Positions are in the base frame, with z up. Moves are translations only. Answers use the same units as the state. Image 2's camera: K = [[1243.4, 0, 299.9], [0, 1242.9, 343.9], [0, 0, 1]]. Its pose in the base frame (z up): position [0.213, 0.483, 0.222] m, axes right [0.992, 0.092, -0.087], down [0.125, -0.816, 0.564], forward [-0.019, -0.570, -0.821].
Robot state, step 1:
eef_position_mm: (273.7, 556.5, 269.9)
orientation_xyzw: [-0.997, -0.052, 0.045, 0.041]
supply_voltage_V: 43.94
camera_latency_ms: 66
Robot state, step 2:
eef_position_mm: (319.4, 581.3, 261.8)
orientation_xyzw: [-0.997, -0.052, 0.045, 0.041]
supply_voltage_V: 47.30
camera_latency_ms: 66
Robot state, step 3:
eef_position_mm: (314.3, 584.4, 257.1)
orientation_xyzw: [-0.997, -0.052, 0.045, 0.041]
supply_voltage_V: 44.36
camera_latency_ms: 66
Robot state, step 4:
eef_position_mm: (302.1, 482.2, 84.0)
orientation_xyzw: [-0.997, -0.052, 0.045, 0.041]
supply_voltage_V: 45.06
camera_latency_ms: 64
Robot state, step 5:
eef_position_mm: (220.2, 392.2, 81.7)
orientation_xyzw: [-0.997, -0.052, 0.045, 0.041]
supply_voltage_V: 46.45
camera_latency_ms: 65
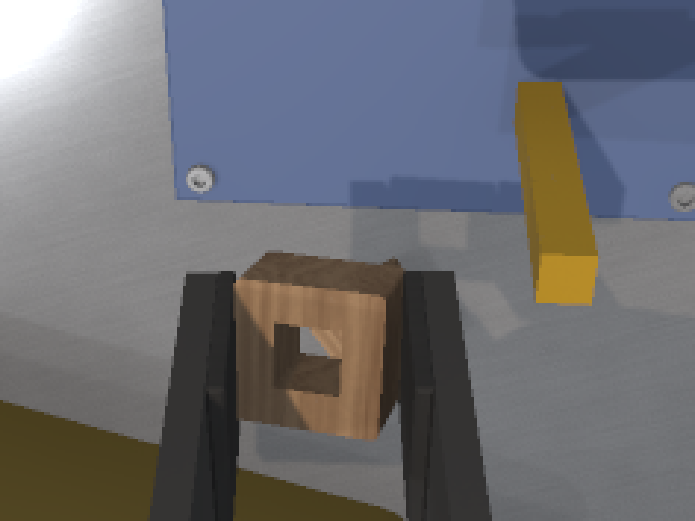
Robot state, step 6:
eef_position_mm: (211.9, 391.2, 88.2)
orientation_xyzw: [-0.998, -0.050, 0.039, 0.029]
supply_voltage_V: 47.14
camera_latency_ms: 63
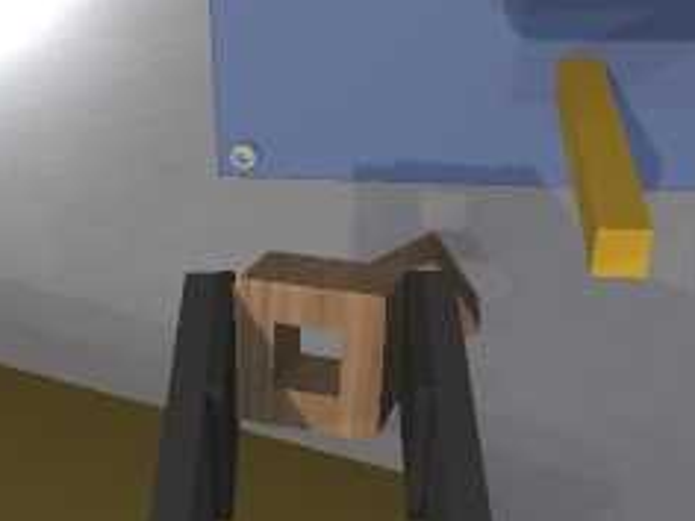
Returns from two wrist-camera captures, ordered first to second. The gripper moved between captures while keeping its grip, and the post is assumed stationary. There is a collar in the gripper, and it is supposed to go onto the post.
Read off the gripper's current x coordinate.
211.9
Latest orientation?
[-0.998, -0.050, 0.039, 0.029]
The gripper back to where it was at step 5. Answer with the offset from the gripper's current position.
(8.3, 1.0, -6.5)
